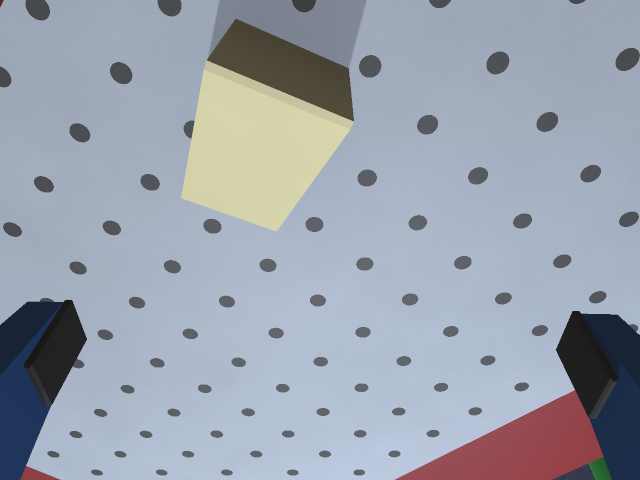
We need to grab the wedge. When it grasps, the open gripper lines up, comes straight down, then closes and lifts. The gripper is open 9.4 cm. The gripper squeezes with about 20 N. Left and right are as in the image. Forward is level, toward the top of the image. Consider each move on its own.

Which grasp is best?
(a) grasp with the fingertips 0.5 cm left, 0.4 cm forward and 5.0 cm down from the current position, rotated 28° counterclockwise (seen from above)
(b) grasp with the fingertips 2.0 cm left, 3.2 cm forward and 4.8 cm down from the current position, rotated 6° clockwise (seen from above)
(b)

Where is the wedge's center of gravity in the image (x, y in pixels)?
(263, 129)
